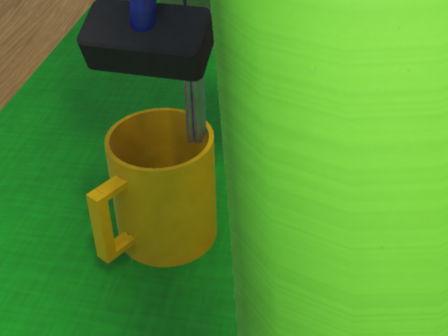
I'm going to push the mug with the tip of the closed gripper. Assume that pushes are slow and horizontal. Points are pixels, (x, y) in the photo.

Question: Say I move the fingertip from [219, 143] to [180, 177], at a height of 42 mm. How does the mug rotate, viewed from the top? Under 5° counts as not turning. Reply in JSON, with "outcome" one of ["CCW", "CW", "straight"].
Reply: {"outcome": "straight"}
